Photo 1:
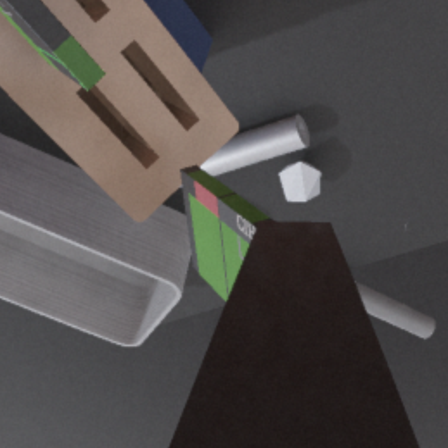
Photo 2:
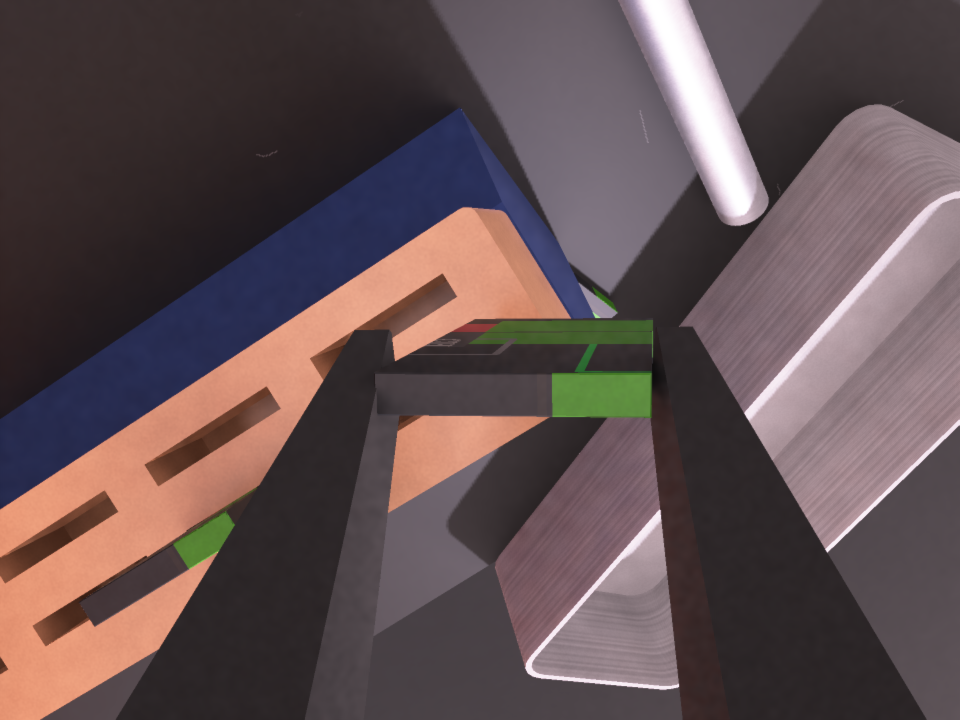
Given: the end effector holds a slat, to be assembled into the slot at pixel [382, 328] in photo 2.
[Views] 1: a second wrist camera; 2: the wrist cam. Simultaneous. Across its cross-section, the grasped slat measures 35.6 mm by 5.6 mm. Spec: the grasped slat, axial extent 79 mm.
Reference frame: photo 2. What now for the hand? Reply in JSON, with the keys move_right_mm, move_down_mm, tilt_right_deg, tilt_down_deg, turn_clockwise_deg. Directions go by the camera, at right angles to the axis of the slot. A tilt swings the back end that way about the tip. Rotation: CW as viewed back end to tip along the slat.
{"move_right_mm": -41.1, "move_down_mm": 1.2, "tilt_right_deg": 0, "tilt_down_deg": 0, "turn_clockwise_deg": -31}
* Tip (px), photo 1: (194, 217)
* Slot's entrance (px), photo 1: (161, 87)
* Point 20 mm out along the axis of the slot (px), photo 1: (185, 99)
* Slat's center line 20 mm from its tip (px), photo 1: (221, 241)
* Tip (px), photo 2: (563, 332)
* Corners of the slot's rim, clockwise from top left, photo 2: (309, 358), (442, 273), (457, 296), (324, 381)
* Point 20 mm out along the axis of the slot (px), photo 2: (357, 337)
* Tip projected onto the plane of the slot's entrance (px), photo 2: (568, 325)
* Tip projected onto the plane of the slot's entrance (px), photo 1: (177, 202)
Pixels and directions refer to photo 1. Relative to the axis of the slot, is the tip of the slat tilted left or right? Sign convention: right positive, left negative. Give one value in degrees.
0
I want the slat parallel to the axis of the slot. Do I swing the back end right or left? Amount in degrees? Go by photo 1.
0°
